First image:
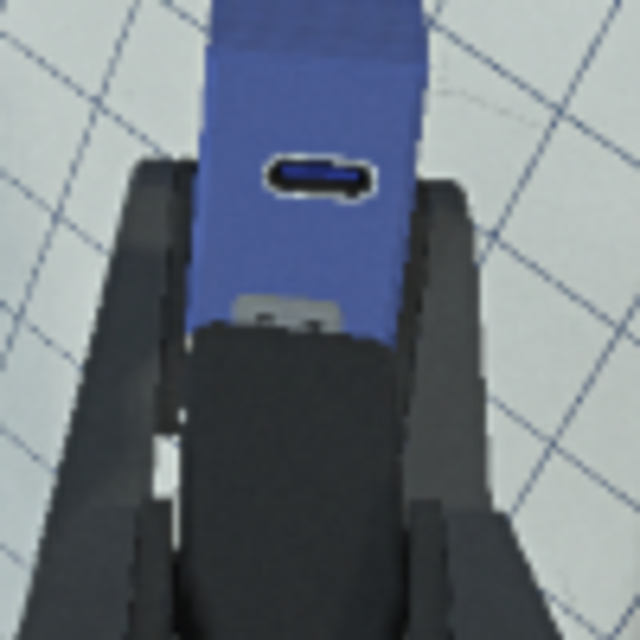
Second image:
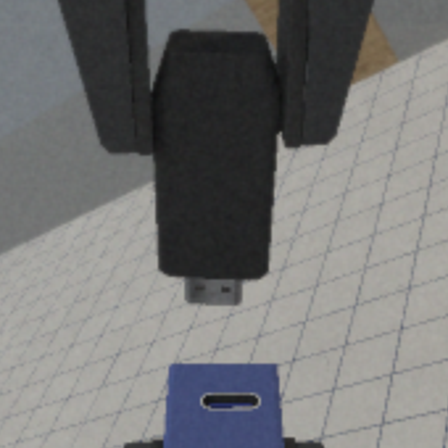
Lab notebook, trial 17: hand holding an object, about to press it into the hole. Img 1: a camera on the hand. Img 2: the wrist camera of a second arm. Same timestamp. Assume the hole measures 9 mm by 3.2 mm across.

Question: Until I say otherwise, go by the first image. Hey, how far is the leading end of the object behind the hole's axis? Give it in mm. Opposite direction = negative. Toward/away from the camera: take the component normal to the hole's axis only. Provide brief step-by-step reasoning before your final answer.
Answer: The first image: leading end at (287, 308), hole at (320, 177)
The second image: leading end at (213, 300), hole at (230, 401)
Let g be the gap along the axis, d the offset away from the first image's camera, and s the offset to the right in the first image
s ≈ -2.6 mm
In the first image it looks 9.9 mm out along the axis: 0.46 g + 0.89 d + 0.01 s = 9.9
In the second image it looks 14.5 mm out along the axis: 0.74 g - 0.67 d + 0.07 s = 14.5
Solving: g = 20.4 mm, d = 0.6 mm
=> +0.6

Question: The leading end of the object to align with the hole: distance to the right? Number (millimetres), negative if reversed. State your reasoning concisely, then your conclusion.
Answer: Leading end at (287, 308), hole at (320, 177)
Gap along the axis ≈ 20.4 mm
Pushed straight in, it lands at (289, 184)
Its miss has a component of 30.8 px to the left
Scale that way ≈ 11.89 px/mm
Offset = 30.8 / 11.89 = 2.6 mm
=> +2.6

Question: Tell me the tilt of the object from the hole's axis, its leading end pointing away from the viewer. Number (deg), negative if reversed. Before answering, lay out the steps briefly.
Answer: Leading end at (287, 308)
30 mm back along its center line: (290, 583)
If it were straight, that would be at (284, 544)
The difference has a component of 39.9 px away from the viewer
At about 12.26 px/mm, that's 39.9 / 12.26 = 3.3 mm
Its tail end leans asin(3.3 / 30) = 6° that way, so its leading end points toward the viewer
=> -6

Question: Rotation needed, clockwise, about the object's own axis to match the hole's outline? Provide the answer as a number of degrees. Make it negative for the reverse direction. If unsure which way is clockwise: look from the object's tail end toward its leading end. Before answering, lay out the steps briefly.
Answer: Across its leading end, its midline runs from (234, 302) to (340, 313)
Matched to the hole, that would run from (234, 304) to (341, 311)
So it's rolled about 3° clockwise
=> -3
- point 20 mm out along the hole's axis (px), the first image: (321, 297)
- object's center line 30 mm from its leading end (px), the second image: (216, 114)
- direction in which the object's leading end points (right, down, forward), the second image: [-0.01, 0.70, 0.72]
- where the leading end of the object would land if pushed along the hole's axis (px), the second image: (214, 405)
